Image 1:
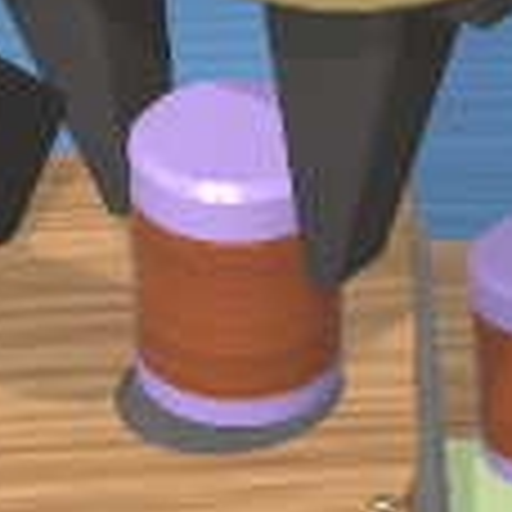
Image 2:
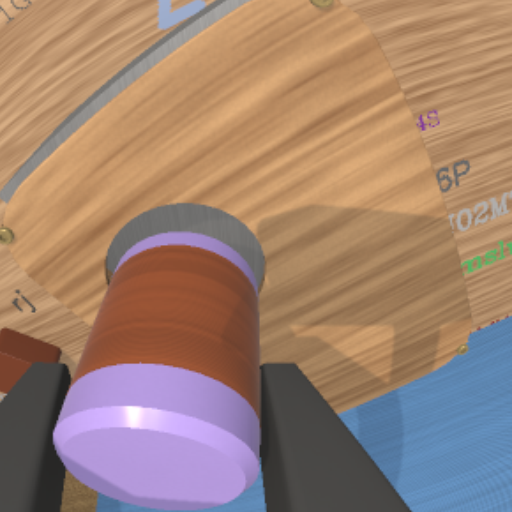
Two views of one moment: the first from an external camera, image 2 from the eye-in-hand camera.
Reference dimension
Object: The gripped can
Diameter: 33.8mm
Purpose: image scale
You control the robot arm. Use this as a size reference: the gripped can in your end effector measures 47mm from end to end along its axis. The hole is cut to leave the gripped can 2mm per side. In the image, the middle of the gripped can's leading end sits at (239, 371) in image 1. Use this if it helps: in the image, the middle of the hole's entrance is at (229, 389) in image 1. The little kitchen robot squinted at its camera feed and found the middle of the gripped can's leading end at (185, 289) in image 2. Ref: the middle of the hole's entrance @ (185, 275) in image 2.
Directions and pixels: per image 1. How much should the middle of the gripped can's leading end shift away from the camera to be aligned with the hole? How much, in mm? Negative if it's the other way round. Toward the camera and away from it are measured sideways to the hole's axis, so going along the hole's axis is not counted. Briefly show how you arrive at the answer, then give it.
Image 1: leading end at (239, 371), hole at (229, 389)
Image 2: leading end at (185, 289), hole at (185, 275)
Let g be the gap along the axis, d the offset away from image 1's camera, and s the offset to the right in image 1
s ≈ 1.9 mm
In image 1 it looks 2.6 mm out along the axis: 0.84 g + 0.55 d = 2.6
In image 2 it looks 0.1 mm across the axis (right is positive): 0.68 d - 0.73 s = 0.1
Solving: g = 1.7 mm, d = 2.2 mm
Final answer: -2.2
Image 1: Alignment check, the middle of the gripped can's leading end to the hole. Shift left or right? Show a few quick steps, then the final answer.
Leading end at (239, 371), hole at (229, 389)
Gap along the axis ≈ 1.7 mm
Pushed straight in, it lands at (240, 380)
Its miss has a component of 11.3 px right
Scale that way ≈ 6.12 px/mm
Offset = 11.3 / 6.12 = 1.8 mm
Final answer: left
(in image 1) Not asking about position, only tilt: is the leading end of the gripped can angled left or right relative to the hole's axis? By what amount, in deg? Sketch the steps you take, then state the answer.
Leading end at (239, 371)
30 mm back along its center line: (237, 220)
If it were straight, that would be at (222, 213)
The difference has a component of 14.1 px right
At about 6.28 px/mm, that's 14.1 / 6.28 = 2.2 mm
Its back end leans asin(2.2 / 30) = 4° that way, so its leading end points left
Final answer: 4° left
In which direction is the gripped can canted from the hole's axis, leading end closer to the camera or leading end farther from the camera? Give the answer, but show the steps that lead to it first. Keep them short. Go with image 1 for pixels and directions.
Leading end at (239, 371)
30 mm back along its center line: (237, 220)
If it were straight, that would be at (222, 213)
The difference has a component of 7.4 px closer to the camera
At about 3.25 px/mm, that's 7.4 / 3.25 = 2.3 mm
Its back end leans asin(2.3 / 30) = 4° that way, so its leading end points farther from the camera
Final answer: farther
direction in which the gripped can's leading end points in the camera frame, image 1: [0.00, 0.80, 0.60]
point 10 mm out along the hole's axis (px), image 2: (185, 303)
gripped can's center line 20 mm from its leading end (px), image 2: (174, 352)
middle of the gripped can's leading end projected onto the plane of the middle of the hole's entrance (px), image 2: (185, 284)
